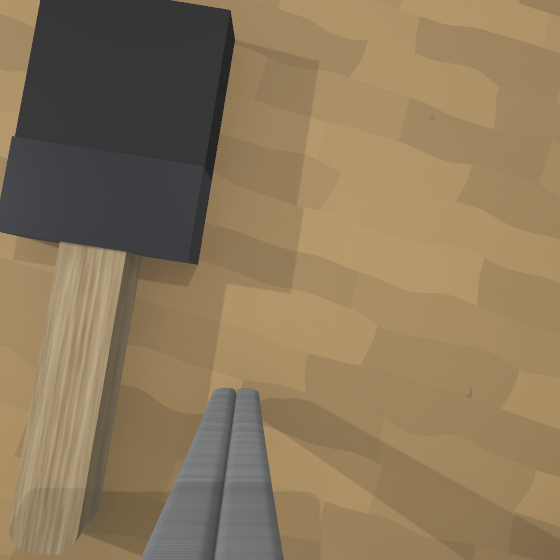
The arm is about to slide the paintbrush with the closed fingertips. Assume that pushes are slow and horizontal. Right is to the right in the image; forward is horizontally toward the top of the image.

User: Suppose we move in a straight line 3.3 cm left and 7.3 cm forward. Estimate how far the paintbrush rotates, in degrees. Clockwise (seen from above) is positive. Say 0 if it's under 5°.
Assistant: -17

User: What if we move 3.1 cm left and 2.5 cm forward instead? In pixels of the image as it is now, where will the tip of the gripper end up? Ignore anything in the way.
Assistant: [129, 308]

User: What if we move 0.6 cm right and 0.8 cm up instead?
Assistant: [255, 403]

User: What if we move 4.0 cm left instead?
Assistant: [95, 395]
